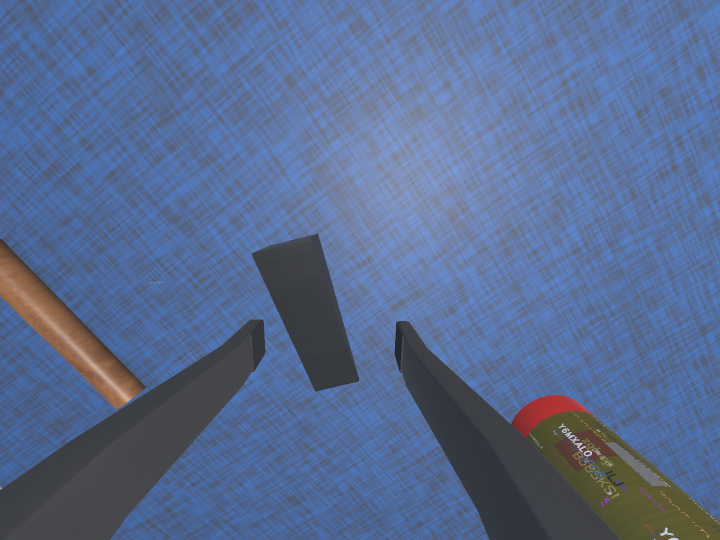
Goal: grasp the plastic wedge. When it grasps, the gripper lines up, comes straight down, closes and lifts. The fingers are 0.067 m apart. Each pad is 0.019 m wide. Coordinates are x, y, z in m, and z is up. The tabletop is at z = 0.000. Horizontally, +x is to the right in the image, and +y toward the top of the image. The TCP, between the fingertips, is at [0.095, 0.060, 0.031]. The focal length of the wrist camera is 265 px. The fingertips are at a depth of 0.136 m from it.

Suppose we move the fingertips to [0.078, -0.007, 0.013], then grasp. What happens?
The fingers miss it, and close on air.

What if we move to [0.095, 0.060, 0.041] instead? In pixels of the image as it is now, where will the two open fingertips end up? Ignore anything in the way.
[257, 346] and [398, 348]

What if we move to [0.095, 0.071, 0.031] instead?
[262, 316] and [395, 318]

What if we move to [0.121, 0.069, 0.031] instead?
[316, 320] and [447, 321]

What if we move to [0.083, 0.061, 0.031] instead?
[240, 336] and [371, 337]

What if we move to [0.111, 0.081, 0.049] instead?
[284, 312] and [438, 314]
